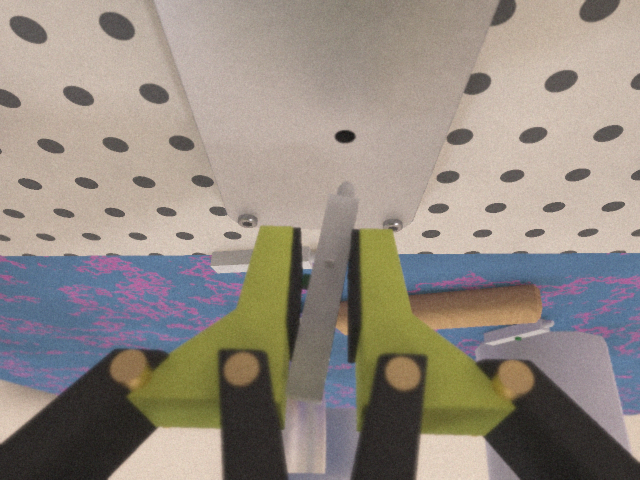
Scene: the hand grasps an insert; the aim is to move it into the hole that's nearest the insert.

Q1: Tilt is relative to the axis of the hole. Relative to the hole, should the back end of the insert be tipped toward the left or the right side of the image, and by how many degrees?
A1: Toward the right side, 10 degrees
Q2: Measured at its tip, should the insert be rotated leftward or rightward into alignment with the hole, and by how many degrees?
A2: Leftward, 10°
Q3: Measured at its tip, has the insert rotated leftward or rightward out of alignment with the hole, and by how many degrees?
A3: Rightward, 10°
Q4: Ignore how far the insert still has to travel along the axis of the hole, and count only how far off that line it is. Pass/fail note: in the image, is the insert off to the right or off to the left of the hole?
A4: Off to the right
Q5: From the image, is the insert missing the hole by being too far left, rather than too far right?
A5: No
